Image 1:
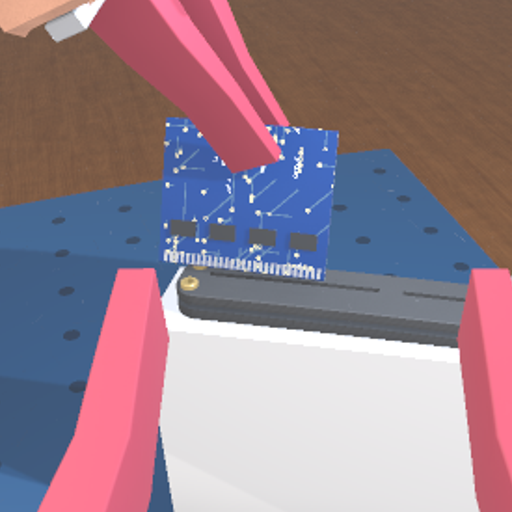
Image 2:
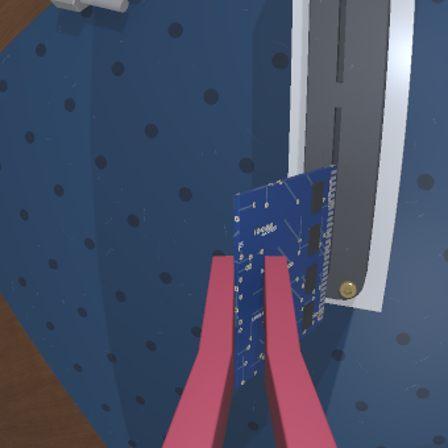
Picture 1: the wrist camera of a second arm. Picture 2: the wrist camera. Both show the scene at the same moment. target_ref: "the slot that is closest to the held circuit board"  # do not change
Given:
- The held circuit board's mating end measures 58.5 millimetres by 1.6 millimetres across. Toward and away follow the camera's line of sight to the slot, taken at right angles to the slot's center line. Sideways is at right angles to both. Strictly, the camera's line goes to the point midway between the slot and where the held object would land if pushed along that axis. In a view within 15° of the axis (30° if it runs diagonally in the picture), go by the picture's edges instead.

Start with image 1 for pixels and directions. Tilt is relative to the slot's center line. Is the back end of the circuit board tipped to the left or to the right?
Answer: right
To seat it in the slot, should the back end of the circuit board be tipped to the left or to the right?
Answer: left
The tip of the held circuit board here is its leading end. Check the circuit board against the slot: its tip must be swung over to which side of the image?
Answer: Right
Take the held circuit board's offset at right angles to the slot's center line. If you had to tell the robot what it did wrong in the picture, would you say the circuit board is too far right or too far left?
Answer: I'd say it's too far left.
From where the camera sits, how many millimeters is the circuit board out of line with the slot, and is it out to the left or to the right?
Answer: 17.7 mm, to the left
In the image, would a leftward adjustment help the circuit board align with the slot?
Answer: No
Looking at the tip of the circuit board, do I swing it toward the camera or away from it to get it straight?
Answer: Away
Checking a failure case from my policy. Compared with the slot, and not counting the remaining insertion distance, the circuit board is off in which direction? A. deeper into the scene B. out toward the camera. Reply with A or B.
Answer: A
